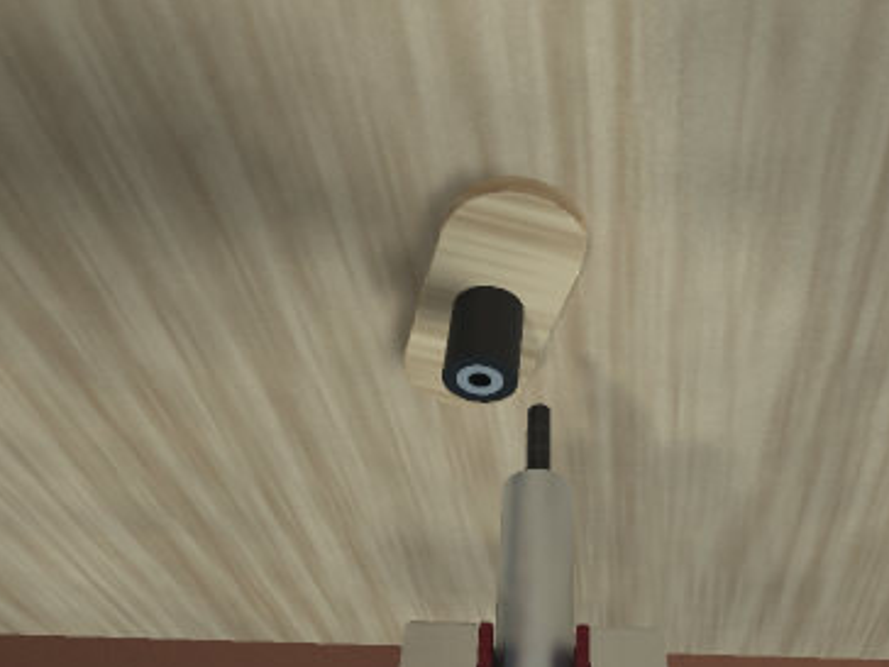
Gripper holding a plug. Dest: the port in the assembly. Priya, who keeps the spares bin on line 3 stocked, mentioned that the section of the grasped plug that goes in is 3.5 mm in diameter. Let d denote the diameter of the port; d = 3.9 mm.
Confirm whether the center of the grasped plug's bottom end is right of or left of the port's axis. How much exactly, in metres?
right, 0.0096 m

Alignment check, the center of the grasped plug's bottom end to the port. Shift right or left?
left

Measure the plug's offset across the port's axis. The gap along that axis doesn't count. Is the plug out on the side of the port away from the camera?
No

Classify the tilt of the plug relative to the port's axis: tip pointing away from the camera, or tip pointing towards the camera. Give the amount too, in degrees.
away, 3°

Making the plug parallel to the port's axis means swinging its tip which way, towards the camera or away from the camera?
towards

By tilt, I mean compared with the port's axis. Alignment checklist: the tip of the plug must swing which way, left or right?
right
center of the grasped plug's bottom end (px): (539, 408)
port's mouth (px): (479, 380)
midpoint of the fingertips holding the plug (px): (534, 647)
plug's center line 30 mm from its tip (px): (535, 598)
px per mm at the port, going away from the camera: 3.8
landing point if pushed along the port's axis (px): (543, 357)
